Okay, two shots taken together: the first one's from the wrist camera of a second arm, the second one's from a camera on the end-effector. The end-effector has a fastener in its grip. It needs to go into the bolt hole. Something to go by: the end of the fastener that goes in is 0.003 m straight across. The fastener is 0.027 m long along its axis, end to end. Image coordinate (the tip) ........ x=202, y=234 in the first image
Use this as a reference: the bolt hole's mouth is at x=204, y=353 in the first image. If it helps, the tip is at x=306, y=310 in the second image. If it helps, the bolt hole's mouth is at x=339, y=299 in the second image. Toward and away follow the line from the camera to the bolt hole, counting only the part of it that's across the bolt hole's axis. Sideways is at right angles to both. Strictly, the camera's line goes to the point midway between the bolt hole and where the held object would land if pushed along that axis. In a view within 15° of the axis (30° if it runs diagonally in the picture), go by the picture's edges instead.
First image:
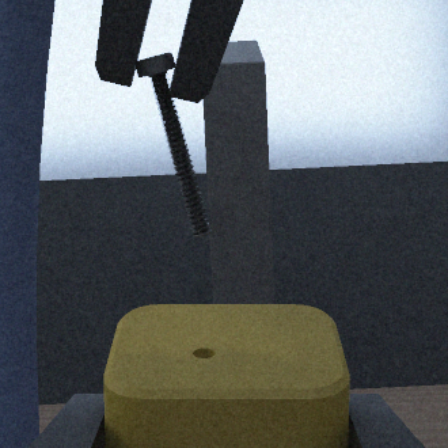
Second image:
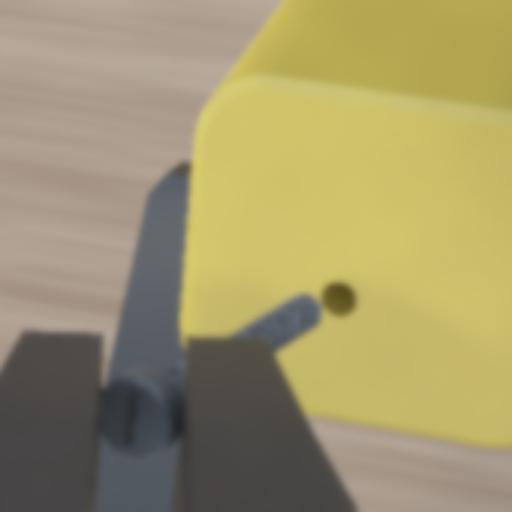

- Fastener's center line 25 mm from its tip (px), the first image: x=157, y=71
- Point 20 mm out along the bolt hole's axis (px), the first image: x=203, y=220
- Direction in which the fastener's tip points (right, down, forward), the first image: [0.26, 0.96, 0.07]
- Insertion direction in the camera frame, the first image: [0.00, 0.99, 0.16]
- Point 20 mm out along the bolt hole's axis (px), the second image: x=294, y=404
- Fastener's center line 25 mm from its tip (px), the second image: x=148, y=409
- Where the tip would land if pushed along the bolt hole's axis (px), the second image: x=340, y=234
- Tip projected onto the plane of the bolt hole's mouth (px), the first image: x=202, y=335
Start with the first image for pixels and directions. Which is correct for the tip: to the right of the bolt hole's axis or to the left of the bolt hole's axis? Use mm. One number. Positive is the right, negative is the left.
-0.2
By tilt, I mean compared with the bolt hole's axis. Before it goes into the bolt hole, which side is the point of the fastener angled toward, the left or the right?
It's angled toward the right.
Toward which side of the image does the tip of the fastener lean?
Right
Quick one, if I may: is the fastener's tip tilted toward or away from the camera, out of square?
Toward
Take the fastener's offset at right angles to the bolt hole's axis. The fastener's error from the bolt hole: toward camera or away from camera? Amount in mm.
Away from camera, 5.8 mm.
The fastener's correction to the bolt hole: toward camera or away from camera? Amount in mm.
Toward camera, 5.8 mm.
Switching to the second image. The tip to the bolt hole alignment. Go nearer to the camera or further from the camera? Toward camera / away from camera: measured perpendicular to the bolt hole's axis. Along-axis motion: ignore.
Further
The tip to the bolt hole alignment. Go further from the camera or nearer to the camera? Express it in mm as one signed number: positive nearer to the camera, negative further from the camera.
-5.4
